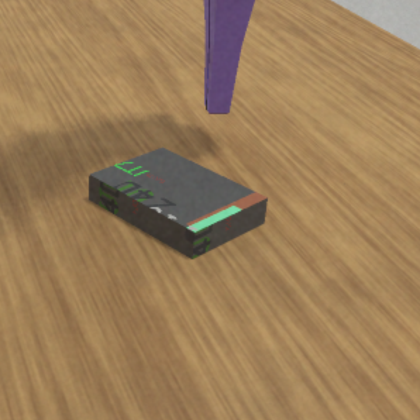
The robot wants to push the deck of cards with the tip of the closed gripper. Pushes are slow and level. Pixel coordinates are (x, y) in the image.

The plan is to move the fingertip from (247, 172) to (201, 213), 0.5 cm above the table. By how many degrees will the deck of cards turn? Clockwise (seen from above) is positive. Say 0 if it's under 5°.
36
